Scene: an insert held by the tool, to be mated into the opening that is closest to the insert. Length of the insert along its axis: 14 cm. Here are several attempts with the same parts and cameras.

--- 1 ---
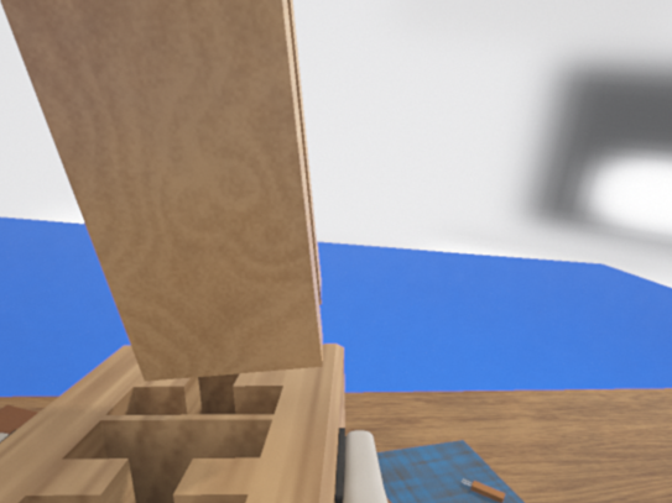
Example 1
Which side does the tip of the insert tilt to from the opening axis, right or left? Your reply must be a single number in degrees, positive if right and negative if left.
+7

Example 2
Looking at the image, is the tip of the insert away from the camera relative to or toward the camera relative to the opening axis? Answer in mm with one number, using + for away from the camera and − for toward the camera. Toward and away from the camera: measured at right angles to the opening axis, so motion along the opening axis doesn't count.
-8

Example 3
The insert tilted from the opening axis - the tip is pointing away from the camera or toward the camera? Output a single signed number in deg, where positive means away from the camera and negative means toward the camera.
+15

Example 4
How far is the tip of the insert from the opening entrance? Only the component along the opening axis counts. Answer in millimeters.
17 mm

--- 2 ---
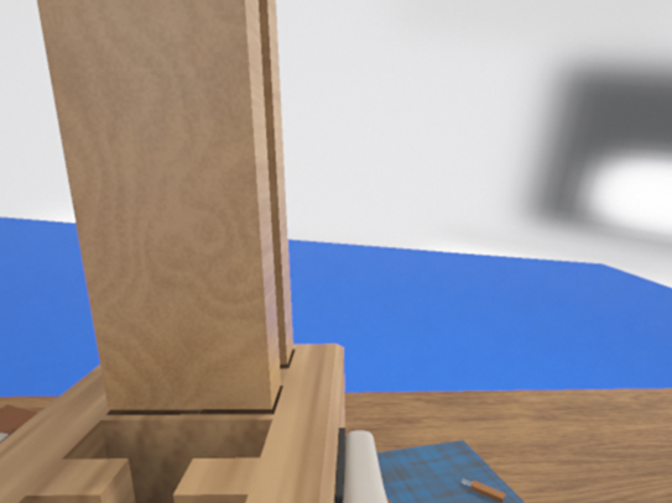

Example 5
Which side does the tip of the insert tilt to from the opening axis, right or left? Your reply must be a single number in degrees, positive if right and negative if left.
0

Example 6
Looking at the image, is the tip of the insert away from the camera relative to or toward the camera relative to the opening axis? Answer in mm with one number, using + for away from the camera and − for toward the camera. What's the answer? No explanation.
0

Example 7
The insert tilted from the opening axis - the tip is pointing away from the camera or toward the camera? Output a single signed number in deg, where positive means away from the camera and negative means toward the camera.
0

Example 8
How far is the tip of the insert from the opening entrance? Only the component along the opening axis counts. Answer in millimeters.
1 mm

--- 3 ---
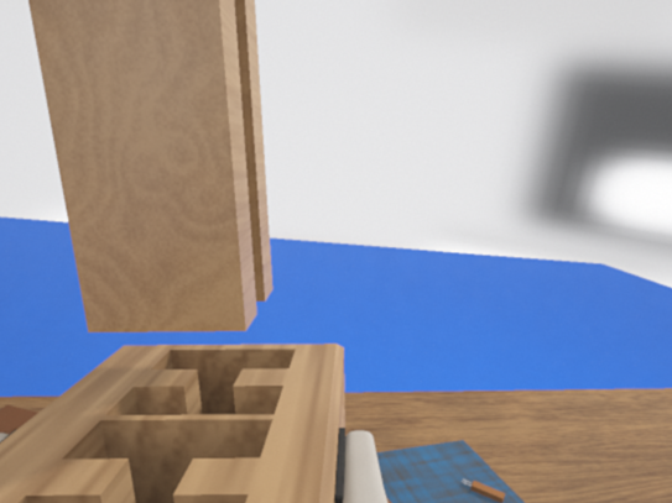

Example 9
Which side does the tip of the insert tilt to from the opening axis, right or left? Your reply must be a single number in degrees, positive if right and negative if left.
0

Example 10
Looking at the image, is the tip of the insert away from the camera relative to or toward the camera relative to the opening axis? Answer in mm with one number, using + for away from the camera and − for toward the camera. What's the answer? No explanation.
+11

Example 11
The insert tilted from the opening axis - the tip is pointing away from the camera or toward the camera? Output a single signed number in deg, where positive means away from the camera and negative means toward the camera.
0

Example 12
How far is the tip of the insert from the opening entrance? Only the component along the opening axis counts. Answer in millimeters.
17 mm

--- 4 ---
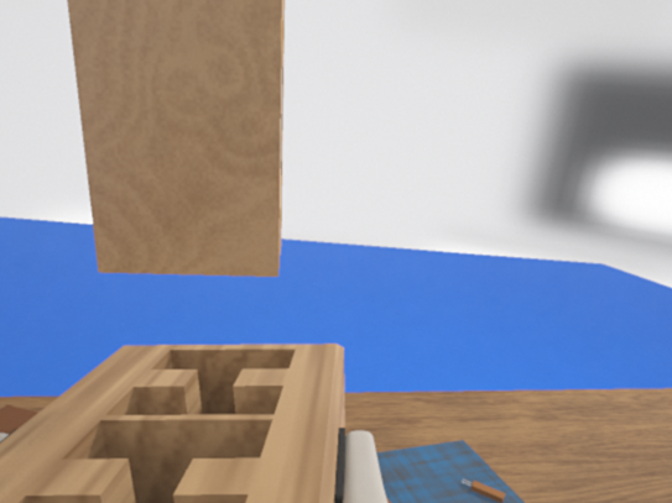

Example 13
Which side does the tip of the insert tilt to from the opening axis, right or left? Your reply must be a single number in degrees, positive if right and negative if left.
-3

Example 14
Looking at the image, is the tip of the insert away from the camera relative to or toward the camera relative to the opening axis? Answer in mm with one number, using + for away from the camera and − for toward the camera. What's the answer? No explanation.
+3

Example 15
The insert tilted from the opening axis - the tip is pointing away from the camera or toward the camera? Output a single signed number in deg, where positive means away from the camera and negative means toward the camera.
+4

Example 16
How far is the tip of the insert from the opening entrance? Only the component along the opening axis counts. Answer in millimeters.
33 mm

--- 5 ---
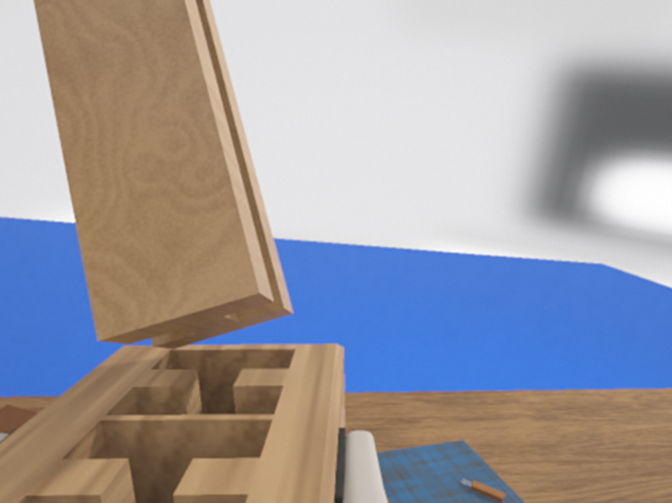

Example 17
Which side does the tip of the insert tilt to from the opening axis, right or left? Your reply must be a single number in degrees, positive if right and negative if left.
+7

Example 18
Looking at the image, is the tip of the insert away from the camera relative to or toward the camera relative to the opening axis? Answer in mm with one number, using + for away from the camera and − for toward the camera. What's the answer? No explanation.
0

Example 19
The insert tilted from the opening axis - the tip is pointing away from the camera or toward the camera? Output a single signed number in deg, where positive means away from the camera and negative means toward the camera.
-29

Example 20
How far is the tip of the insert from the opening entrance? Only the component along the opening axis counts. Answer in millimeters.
15 mm

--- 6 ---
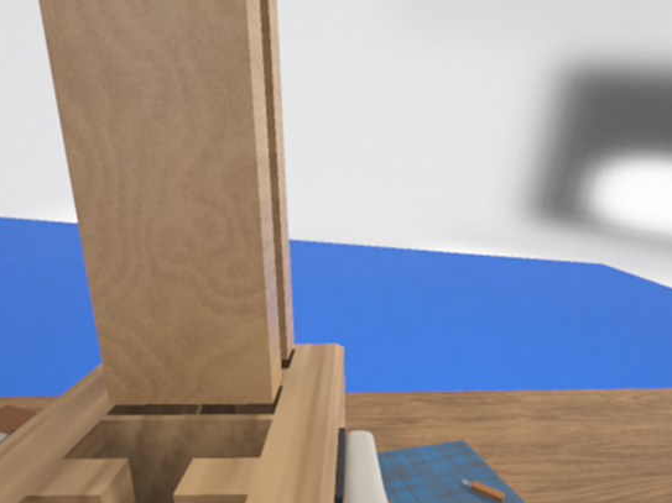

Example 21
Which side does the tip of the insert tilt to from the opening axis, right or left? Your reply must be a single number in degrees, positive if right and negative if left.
0

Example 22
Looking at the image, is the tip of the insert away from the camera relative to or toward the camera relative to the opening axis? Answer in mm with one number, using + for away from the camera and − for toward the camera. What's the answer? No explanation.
0

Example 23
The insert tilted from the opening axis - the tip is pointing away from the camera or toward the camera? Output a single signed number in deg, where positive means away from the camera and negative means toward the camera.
0

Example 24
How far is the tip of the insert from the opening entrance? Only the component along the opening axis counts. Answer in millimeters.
2 mm

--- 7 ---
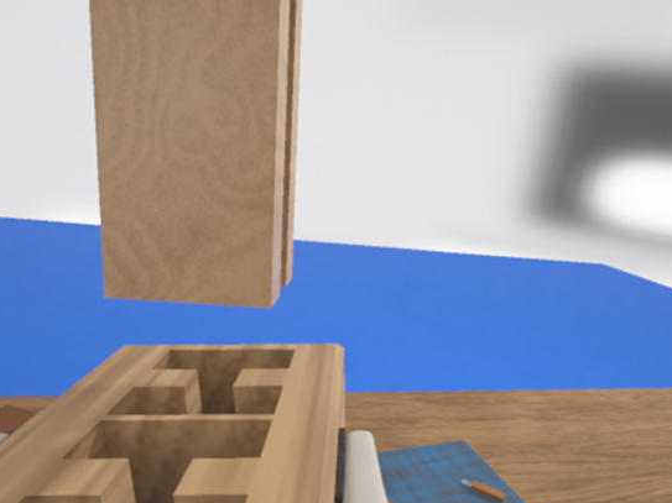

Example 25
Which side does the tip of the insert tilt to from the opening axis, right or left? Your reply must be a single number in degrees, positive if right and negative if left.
-5

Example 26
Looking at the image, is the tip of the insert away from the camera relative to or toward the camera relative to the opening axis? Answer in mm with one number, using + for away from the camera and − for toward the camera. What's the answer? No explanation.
+5

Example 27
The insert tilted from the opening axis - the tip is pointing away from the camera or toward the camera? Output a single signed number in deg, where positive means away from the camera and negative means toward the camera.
-2

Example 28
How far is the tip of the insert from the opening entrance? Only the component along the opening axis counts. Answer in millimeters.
24 mm
